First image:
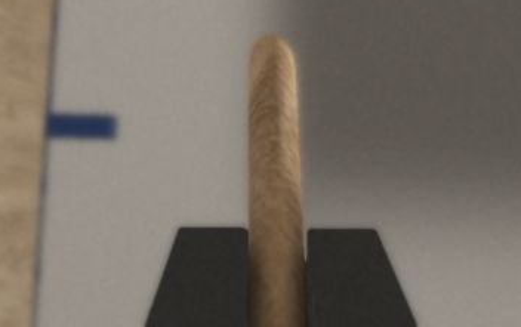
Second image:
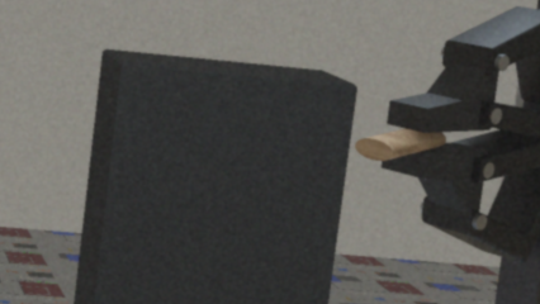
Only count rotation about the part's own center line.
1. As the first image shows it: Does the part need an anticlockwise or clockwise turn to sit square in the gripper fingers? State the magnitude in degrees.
4° clockwise
